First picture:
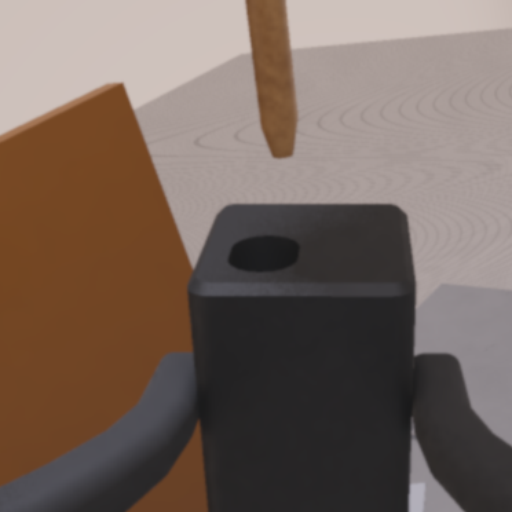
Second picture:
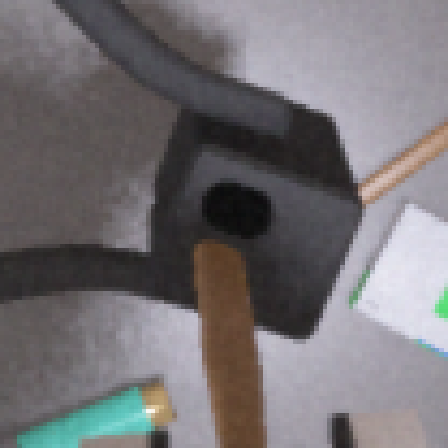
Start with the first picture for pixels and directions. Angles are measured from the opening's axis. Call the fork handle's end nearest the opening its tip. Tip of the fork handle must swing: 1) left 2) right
1

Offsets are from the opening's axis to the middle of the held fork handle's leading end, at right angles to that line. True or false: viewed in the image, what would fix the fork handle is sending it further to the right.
False

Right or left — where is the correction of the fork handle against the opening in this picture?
Left

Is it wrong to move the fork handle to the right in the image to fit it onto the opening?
Yes

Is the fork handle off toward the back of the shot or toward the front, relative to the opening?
Toward the front

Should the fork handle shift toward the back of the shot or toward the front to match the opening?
Toward the back
